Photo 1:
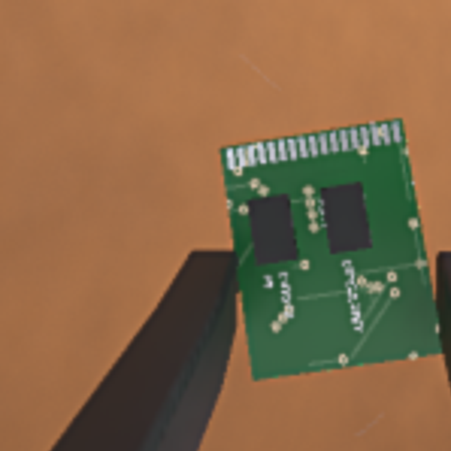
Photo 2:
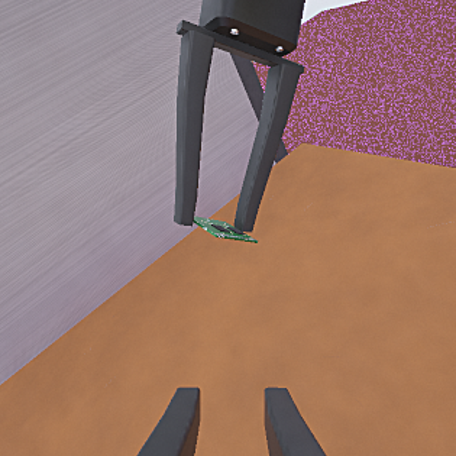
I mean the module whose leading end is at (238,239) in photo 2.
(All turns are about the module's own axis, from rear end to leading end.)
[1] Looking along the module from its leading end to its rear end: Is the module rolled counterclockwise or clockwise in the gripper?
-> Clockwise
